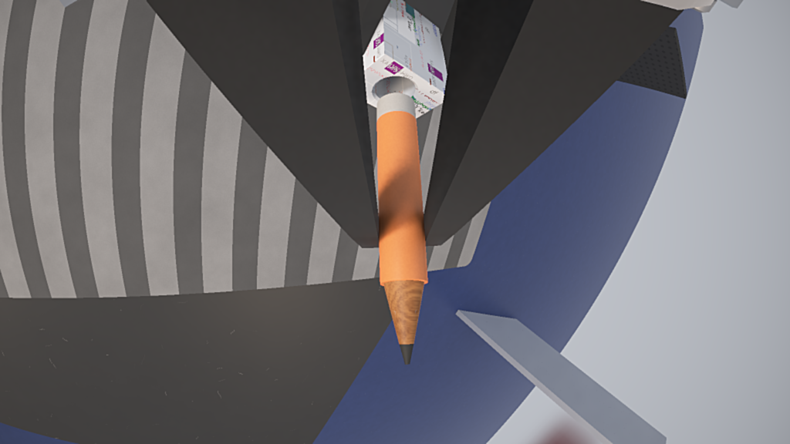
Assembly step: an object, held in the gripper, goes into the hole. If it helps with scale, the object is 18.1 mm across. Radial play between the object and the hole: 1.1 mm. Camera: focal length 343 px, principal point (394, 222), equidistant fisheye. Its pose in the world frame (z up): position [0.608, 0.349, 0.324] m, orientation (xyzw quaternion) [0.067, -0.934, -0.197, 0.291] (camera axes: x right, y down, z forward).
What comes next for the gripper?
It's lined up and straight, so slide it straight in.
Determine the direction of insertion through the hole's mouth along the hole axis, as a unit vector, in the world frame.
[-0.15, -0.75, -0.65]
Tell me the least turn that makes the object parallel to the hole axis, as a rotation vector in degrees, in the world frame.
[0, 0, 0]
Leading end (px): (395, 103)
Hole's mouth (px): (395, 91)
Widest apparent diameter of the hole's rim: 41 px
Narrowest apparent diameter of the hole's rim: 26 px
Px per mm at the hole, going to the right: 2.0
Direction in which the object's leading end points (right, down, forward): [-0.04, -0.94, 0.33]
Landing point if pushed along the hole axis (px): (395, 90)
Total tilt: 0°
